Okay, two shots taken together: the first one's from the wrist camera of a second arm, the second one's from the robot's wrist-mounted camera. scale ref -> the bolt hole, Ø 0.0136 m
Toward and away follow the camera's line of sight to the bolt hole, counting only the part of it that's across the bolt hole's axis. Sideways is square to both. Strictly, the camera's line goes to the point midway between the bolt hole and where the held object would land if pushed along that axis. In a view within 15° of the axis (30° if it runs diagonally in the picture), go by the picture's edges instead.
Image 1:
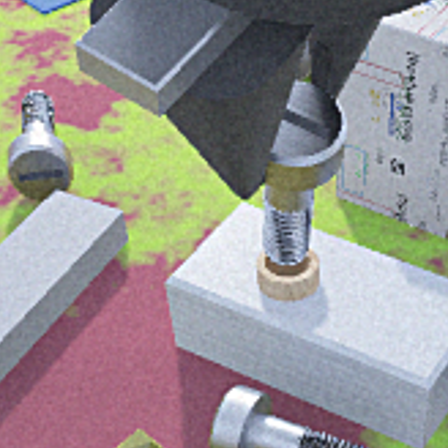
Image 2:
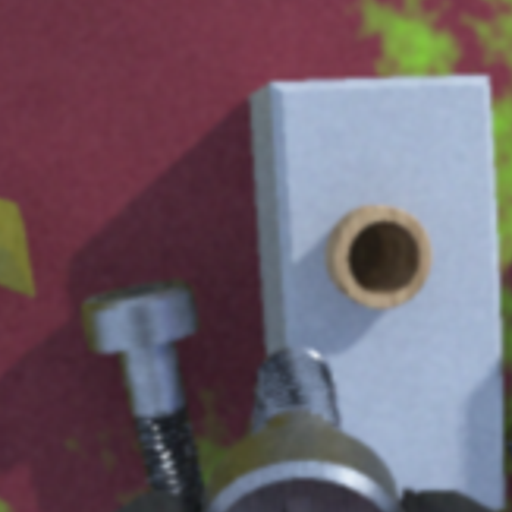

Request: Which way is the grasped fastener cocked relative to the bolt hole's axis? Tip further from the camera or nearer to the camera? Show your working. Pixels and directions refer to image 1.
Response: If it were straight, the grasped fastener would be seen about 51° from end-on
It's seen about 36° from end-on
Its back end leans 51 - 36 = 15° nearer to the camera, so its tip points further from the camera
So: Further

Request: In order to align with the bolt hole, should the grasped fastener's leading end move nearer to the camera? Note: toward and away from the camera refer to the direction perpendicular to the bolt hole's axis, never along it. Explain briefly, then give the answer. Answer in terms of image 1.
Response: Image 1: tip at (285, 247), bolt hole at (287, 261)
Image 2: tip at (294, 382), bolt hole at (384, 258)
Let g be the gap along the axis, d the offset away from image 1's camera, and s the offset to the right in image 1
s ≈ -0.3 mm
In image 1 it looks 3.6 mm out along the axis: 0.77 g + 0.64 d = 3.6
In image 2 it looks 21.4 mm across the axis (down is positive): -0.81 d + 0.59 s = 21.4
Solving: g = 26.8 mm, d = -26.6 mm
So: No

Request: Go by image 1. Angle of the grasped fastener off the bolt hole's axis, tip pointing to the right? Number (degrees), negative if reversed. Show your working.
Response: Tip at (285, 247)
30 mm back along its center line: (291, 165)
If it were straight, that would be at (280, 141)
The difference has a component of 9.4 px to the right
At about 4.43 px/mm, that's 9.4 / 4.43 = 2.1 mm
Its back end leans asin(2.1 / 30) = 4° that way, so its tip points to the left
So: -4
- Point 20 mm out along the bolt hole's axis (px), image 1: (284, 204)
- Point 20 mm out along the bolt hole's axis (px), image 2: (419, 269)
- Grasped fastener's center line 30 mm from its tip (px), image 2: (299, 488)
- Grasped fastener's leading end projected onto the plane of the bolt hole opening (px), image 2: (265, 348)
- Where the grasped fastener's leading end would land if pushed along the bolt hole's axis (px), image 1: (289, 325)

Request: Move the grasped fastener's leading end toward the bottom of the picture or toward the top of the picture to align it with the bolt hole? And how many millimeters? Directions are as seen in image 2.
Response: Up, 24.7 mm
